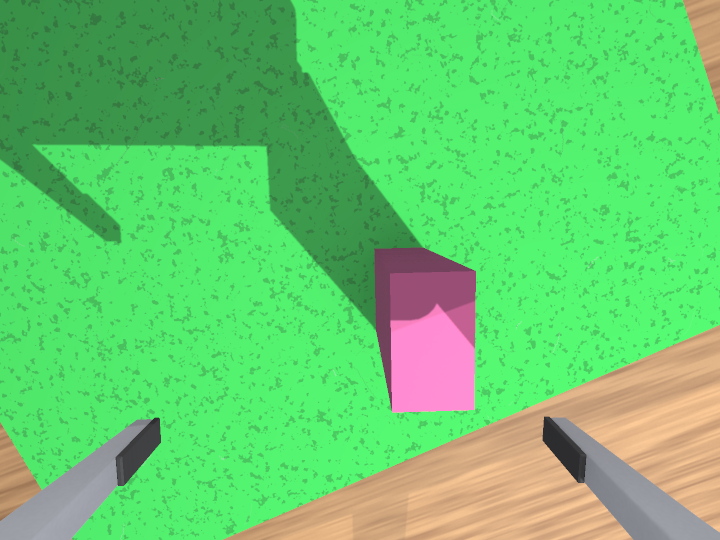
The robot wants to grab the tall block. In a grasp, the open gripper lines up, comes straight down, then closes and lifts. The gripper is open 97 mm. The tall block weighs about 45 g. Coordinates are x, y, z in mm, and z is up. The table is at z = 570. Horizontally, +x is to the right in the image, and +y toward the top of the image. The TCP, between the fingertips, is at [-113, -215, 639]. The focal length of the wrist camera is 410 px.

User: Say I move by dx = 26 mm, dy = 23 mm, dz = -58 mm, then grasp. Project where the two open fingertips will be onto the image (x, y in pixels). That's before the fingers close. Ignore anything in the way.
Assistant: [295, 295] and [545, 295]

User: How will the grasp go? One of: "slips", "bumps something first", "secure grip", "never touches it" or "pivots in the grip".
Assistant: secure grip
